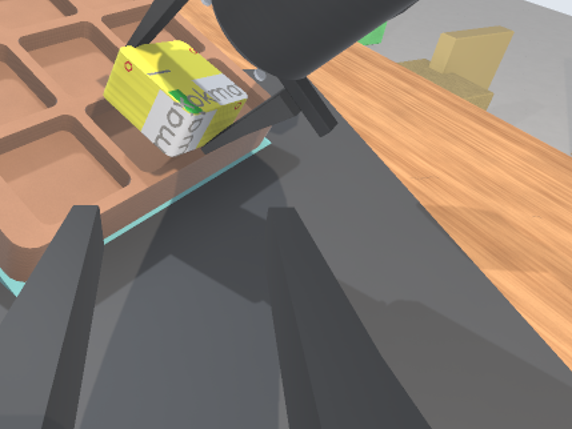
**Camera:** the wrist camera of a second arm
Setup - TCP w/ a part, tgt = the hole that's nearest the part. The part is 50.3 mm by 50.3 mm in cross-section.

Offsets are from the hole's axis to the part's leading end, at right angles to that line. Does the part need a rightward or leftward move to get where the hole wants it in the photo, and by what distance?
Leftward, 6.9 mm
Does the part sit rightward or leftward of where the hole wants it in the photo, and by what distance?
Rightward, 6.9 mm
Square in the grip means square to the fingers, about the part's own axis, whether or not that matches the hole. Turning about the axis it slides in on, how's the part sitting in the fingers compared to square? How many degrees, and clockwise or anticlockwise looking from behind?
13 degrees clockwise
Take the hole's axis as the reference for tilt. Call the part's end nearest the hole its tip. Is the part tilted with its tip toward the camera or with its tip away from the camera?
It's tilted 10° with its tip toward the camera.
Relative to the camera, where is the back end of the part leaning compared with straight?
Away from the camera
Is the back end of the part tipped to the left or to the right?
right
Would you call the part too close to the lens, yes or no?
Yes
